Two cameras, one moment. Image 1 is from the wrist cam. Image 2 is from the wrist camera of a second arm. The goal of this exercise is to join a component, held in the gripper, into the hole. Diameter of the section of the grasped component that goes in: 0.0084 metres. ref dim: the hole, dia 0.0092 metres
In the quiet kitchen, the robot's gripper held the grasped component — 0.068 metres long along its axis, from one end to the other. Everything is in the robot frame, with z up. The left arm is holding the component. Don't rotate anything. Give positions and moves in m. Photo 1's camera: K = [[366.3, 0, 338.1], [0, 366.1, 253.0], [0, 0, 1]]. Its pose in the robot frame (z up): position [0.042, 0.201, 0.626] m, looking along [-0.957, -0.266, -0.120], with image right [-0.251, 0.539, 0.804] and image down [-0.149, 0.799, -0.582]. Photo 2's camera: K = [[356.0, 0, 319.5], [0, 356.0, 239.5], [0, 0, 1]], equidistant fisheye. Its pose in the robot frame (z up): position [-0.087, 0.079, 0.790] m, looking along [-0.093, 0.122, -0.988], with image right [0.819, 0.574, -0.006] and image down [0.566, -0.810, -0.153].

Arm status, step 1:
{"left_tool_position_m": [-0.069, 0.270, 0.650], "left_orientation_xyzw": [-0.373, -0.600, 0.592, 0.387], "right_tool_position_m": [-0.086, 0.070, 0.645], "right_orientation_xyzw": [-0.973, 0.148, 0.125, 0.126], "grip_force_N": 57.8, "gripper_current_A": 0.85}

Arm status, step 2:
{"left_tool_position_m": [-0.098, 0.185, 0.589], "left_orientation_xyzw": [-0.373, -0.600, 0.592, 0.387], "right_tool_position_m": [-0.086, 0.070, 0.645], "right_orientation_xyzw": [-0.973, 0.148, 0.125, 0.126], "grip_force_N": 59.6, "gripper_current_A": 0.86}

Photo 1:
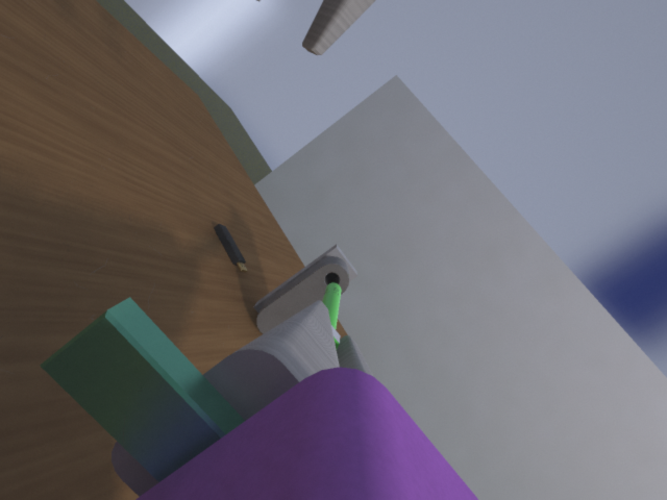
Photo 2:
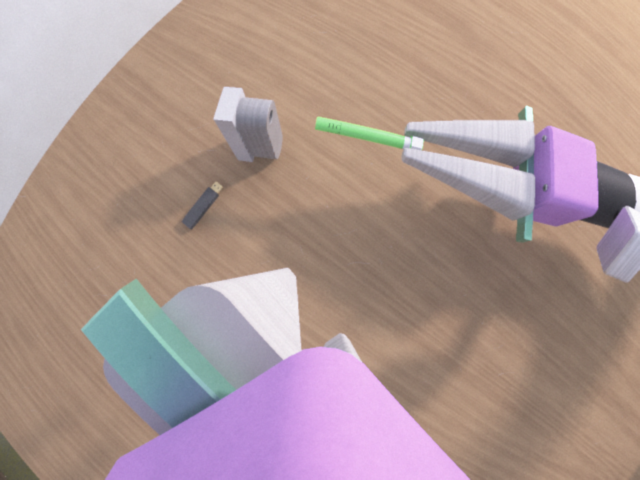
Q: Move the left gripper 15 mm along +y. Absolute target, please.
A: [-0.098, 0.200, 0.589]
